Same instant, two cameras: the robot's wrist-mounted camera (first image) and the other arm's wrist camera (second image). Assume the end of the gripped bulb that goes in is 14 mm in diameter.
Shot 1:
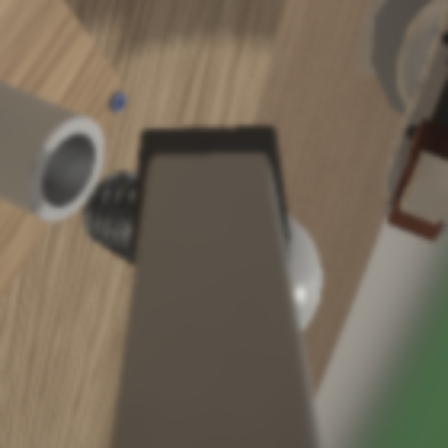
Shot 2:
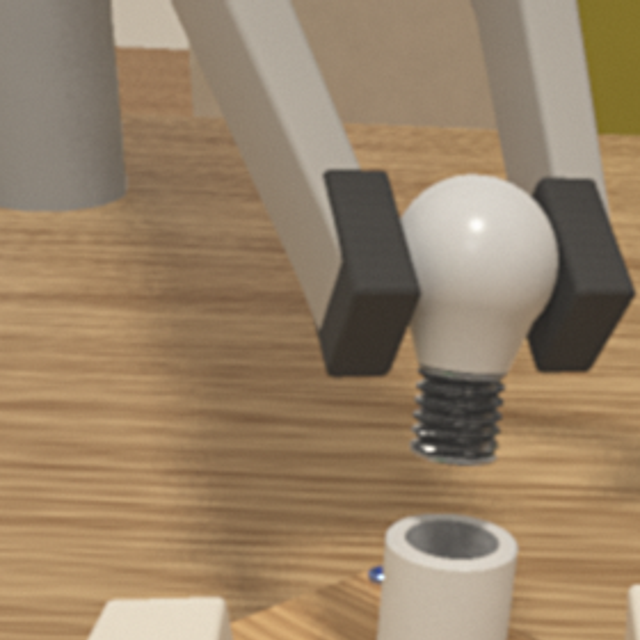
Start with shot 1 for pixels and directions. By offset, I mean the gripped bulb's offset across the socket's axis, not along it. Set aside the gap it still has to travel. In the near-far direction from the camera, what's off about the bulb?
It's too near the camera.
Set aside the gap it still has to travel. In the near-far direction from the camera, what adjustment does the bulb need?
Move it farther from the camera.
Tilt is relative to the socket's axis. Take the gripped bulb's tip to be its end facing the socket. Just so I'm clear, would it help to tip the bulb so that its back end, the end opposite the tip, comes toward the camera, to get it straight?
No
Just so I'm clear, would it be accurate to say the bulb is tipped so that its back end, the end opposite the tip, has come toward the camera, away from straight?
Yes
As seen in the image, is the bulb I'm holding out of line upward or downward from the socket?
downward
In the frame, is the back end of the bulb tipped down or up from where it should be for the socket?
down
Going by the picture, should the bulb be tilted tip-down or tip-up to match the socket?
tip-down
